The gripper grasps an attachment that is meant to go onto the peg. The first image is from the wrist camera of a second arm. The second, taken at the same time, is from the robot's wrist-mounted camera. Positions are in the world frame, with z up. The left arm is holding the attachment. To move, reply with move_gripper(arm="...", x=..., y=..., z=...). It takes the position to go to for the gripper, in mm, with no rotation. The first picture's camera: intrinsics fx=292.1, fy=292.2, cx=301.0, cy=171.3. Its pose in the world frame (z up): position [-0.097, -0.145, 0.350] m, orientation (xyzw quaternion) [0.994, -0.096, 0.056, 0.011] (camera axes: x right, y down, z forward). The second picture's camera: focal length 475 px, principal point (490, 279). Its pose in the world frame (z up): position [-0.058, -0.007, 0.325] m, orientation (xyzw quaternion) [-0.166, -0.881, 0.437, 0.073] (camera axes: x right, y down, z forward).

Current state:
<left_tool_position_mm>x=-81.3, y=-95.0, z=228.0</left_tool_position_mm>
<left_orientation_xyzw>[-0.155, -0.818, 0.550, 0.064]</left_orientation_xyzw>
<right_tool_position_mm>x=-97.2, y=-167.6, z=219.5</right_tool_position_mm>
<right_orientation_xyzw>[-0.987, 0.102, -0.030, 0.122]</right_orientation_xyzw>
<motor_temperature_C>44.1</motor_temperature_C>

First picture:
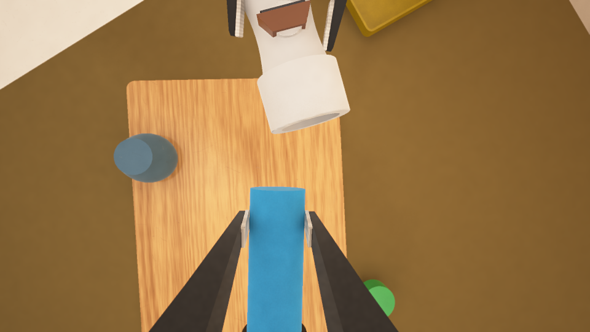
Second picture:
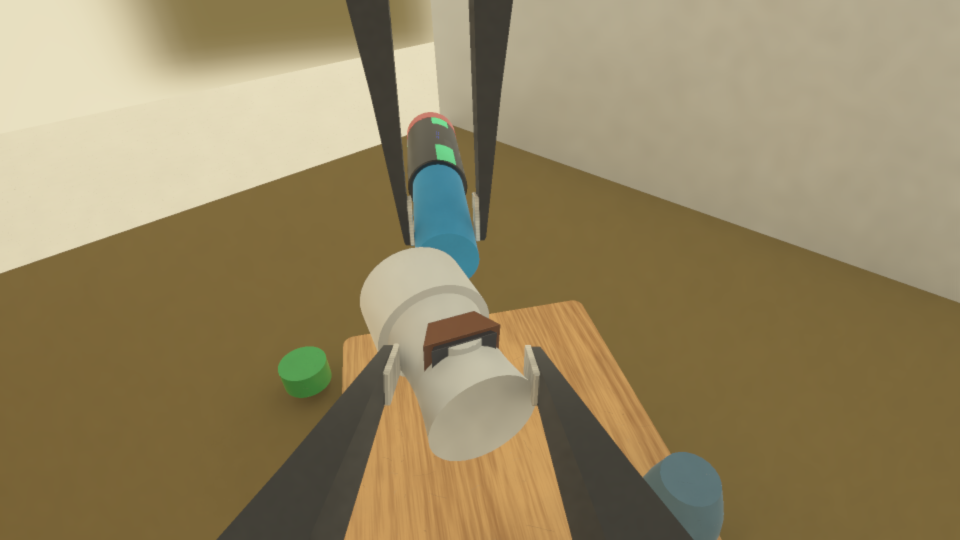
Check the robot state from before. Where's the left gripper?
x=-81.3, y=-95.0, z=228.0
